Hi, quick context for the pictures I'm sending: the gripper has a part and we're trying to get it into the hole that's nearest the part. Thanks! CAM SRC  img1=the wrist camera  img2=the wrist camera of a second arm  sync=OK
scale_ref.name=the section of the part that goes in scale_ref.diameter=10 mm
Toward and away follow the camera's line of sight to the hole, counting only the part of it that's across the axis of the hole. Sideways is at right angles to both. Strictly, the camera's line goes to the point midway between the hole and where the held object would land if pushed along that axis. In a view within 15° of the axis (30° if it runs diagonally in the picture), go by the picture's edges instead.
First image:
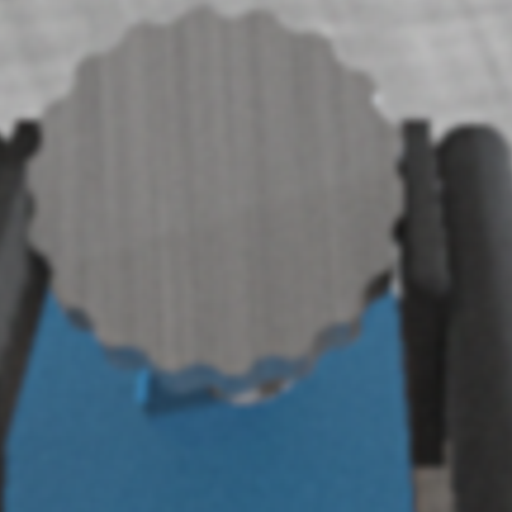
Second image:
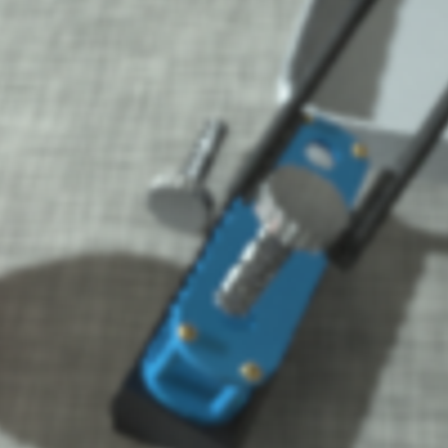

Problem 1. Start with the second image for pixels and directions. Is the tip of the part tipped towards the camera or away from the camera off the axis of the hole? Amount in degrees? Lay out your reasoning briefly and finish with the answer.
If it were straight, the part would be seen about 35° from end-on
It's seen about 47° from end-on
Its tail end leans 47 - 35 = 12° away from the camera, so its tip points towards the camera
So: towards, 12°

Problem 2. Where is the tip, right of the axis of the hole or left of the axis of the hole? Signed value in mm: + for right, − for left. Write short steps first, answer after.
Tip at (233, 303), hole at (238, 315)
Gap along the axis ≈ 5.2 mm
Pushed straight in, it lands at (226, 311)
Its miss has a component of 11.2 px left
Scale that way ≈ 3.56 px/mm
Offset = 11.2 / 3.56 = 3.1 mm
So: -3.1
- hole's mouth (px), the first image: (207, 386)
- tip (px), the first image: (245, 344)
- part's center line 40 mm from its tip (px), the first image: (219, 206)
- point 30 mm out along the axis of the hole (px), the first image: (187, 213)
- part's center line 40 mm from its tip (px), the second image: (300, 211)
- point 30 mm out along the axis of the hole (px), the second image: (277, 263)
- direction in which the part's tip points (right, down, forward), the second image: [-0.40, 0.66, 0.64]
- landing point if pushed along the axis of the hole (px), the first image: (248, 371)
